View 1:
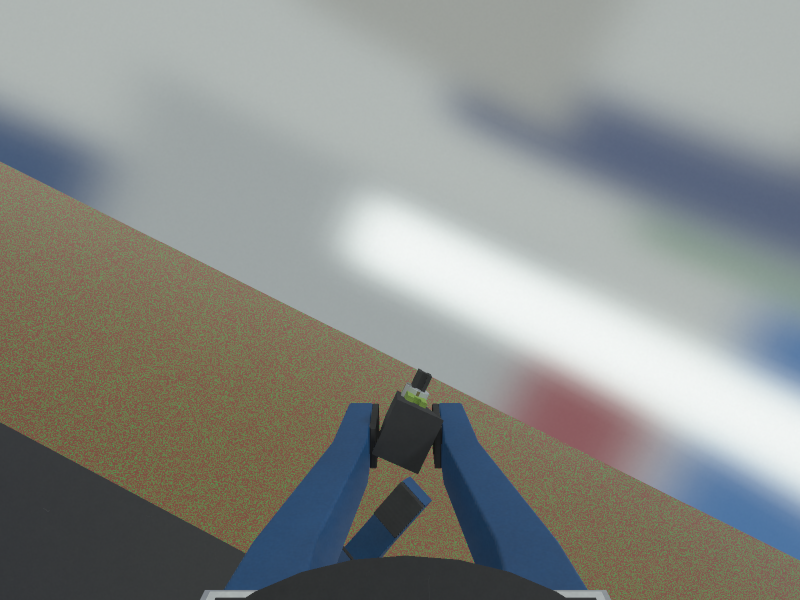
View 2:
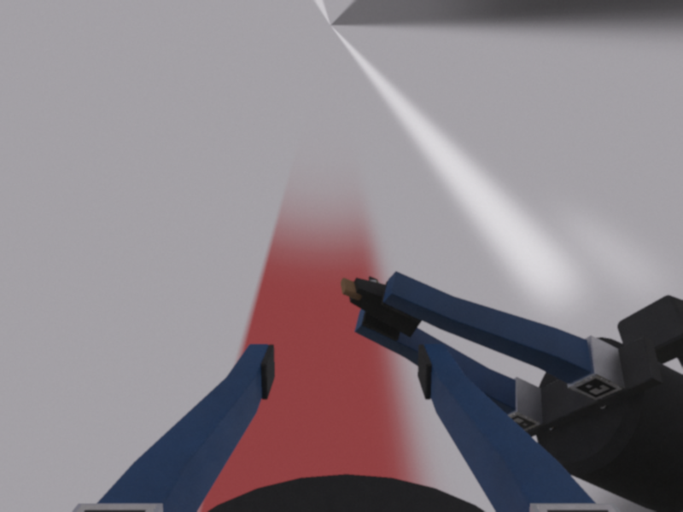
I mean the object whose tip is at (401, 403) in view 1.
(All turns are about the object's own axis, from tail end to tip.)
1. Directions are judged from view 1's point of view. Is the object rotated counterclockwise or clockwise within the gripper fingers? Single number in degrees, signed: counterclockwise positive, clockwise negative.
-25
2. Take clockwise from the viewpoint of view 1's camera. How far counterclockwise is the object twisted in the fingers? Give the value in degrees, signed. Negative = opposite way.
-25
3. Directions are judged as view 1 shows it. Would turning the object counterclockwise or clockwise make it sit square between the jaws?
Counterclockwise
